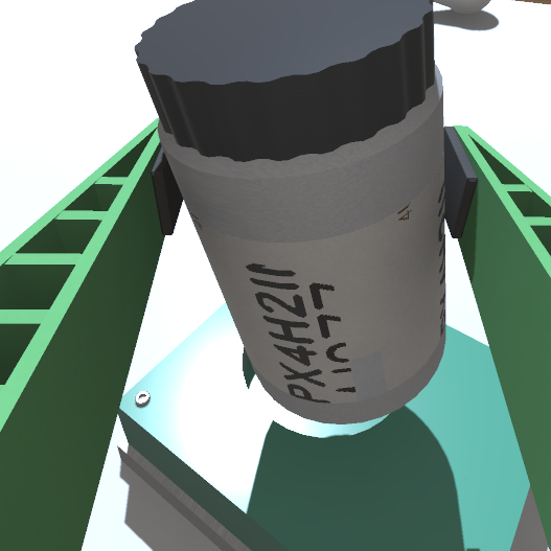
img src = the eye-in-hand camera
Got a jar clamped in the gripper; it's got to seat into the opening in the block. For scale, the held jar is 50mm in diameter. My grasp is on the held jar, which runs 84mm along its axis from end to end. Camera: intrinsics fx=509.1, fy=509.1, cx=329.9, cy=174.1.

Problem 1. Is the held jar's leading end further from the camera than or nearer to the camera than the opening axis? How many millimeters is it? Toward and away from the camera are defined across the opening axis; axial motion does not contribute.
Nearer, 15.2 mm
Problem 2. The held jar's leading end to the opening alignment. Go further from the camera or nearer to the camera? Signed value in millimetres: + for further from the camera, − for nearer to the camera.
15.2
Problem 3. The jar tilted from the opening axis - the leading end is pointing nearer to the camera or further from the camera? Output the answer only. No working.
Further
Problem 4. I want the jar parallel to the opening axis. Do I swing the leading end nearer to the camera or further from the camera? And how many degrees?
Nearer, 2.5°
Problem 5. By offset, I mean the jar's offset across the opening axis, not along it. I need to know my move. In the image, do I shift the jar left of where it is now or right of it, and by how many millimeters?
Left of it, 5.2 mm
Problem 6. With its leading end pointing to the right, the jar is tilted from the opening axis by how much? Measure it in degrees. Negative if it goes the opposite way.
11.2
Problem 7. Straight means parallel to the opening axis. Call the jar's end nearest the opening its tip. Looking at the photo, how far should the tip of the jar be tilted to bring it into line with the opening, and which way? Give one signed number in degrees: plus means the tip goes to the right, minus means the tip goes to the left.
-11.2°
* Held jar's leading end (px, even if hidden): (347, 332)
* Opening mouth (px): (326, 354)
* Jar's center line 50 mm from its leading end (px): (316, 180)
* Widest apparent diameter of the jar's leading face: 179 px
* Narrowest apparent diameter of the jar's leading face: 152 px
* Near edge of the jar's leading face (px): (340, 419)
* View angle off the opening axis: 35.1°
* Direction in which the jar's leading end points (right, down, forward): [0.14, 0.79, 0.59]
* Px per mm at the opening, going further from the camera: 2.7
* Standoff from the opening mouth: 32.0 mm
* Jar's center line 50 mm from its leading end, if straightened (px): (365, 175)
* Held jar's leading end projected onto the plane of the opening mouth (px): (338, 400)
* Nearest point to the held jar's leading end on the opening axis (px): (332, 285)
